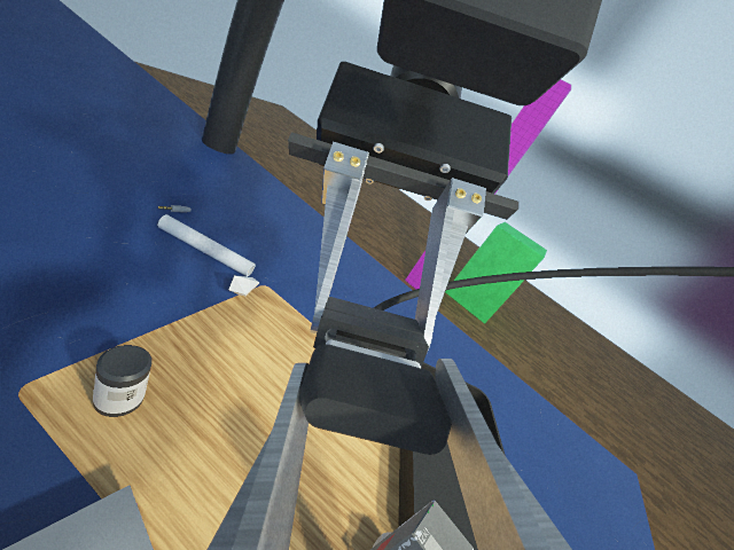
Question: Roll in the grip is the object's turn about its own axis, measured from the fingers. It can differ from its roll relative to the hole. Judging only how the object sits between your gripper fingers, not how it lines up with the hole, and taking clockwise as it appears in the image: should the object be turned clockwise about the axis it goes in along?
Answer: No
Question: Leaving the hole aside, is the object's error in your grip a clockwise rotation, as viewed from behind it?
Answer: Yes
